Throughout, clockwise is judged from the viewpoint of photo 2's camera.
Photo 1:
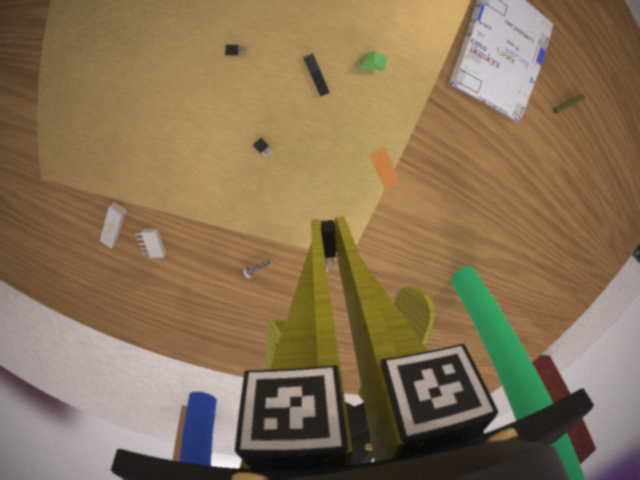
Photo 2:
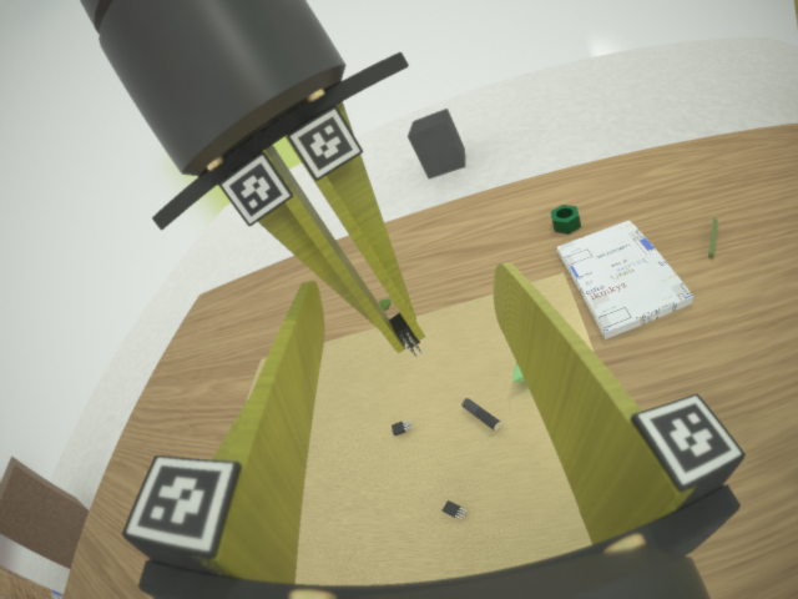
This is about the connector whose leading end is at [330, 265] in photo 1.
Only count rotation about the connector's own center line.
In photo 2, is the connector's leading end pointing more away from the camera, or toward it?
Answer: toward
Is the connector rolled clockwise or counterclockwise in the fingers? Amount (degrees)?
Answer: counterclockwise, 4°
